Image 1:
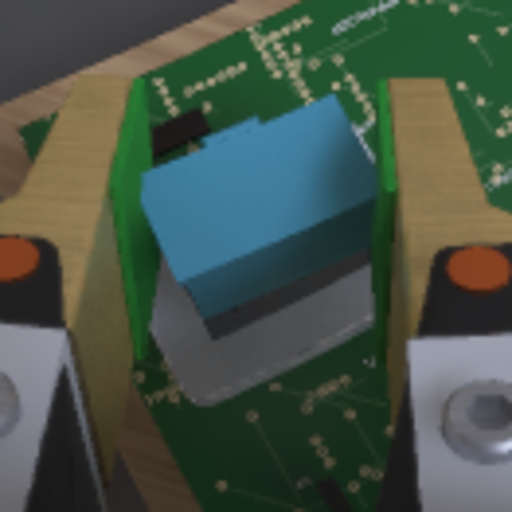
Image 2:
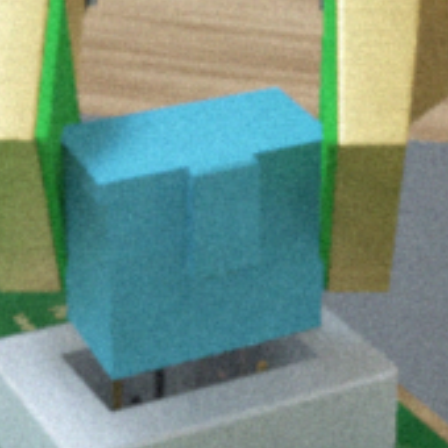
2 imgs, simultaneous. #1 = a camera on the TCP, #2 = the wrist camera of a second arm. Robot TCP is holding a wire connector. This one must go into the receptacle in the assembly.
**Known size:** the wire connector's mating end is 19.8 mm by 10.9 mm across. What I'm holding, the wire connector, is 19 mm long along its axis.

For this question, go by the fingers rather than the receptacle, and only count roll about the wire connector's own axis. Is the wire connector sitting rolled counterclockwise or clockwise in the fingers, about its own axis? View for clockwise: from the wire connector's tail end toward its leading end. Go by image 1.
counterclockwise
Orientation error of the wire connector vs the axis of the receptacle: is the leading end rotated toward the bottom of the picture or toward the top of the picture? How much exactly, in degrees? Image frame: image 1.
down, 4 degrees
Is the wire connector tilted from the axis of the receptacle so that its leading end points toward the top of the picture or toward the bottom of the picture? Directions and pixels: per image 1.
down
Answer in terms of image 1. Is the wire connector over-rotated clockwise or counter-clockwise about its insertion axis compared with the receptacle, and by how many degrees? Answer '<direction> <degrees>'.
clockwise 2
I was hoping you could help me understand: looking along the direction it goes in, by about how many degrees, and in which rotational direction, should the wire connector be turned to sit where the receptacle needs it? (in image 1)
2° counterclockwise
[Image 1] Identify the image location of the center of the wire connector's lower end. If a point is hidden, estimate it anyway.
(266, 241)
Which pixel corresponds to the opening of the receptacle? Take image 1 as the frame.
(272, 257)
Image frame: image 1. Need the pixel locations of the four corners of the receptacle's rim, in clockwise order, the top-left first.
(166, 252), (328, 174), (379, 259), (213, 341)
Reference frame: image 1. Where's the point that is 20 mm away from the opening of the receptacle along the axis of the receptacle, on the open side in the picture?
(265, 216)
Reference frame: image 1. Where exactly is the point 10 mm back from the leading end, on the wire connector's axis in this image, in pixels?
(262, 215)
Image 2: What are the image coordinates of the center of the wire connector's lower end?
(194, 325)
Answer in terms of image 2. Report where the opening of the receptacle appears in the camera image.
(190, 355)
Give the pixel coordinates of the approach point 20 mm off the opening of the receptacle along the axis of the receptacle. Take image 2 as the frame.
(188, 152)
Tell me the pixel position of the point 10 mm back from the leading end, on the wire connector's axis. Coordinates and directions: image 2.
(194, 226)
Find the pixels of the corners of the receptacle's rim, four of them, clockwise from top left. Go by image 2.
(58, 354), (260, 305), (320, 356), (110, 413)
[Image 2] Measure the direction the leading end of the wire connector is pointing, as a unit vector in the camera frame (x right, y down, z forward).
[-0.05, 0.91, 0.41]
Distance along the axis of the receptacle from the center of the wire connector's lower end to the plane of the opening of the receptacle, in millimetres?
3.7 mm
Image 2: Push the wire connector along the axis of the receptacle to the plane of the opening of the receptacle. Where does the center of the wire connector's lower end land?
(195, 361)
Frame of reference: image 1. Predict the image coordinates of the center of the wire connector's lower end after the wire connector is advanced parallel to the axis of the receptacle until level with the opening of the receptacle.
(268, 248)
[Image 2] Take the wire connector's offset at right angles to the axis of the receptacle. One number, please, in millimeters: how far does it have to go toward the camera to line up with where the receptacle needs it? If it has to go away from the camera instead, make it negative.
-1.1 mm
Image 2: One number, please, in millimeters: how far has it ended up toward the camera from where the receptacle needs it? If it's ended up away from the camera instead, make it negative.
+1.1 mm
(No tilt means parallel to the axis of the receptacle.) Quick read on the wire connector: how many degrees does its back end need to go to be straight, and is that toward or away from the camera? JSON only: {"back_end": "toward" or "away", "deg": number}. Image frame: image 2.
{"back_end": "away", "deg": 4}
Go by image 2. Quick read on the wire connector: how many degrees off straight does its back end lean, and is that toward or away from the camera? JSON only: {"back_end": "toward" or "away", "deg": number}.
{"back_end": "toward", "deg": 4}
